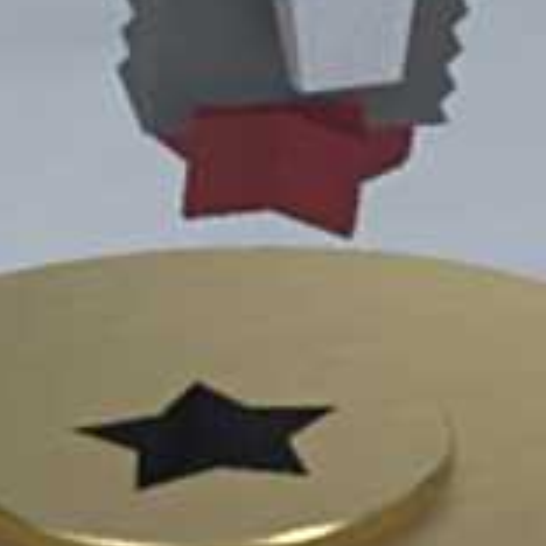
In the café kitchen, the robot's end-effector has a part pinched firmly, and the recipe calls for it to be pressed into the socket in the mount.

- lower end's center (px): x=274, y=172
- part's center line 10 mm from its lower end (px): x=285, y=90
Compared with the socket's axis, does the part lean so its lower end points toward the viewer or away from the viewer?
away
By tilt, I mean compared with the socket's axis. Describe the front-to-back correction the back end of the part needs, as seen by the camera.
Leaning away from the camera
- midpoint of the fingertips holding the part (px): x=304, y=57
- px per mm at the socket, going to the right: 9.6
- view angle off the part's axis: 58.2°
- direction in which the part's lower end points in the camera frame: [-0.21, 0.84, 0.49]
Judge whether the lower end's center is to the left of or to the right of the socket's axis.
right
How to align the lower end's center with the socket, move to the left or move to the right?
left
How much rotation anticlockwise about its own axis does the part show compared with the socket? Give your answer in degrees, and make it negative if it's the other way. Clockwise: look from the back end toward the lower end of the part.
-10.0
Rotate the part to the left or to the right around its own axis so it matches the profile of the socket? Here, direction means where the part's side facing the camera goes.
right
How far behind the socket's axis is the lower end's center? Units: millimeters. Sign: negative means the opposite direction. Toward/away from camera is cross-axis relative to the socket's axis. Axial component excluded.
3.9
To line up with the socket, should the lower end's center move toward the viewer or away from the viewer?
toward
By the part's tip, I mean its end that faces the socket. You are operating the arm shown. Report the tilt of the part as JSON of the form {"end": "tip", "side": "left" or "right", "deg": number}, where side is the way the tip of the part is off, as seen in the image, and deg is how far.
{"end": "tip", "side": "left", "deg": 7.3}
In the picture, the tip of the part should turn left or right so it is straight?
right
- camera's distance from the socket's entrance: 28.8 cm
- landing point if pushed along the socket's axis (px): x=278, y=417
